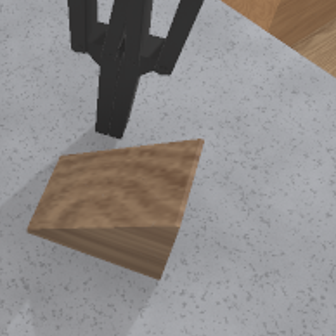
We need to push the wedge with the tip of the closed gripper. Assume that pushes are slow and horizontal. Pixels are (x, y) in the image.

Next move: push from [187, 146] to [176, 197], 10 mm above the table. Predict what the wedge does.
It slides, and turns clockwise by about 15° (seen from above).

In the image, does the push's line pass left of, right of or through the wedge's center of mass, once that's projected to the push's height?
Right of it

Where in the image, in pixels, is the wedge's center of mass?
[129, 203]

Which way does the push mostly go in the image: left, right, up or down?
down
